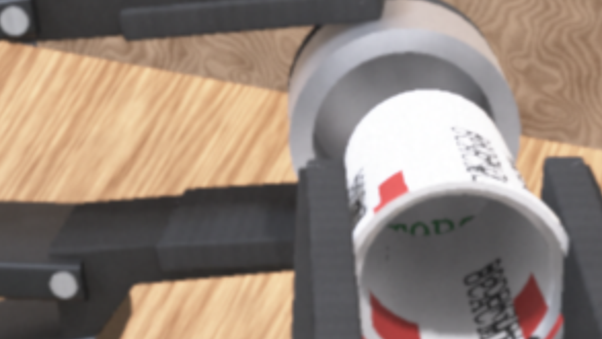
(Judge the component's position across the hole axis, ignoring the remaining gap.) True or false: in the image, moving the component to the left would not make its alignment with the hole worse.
True
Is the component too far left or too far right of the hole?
right
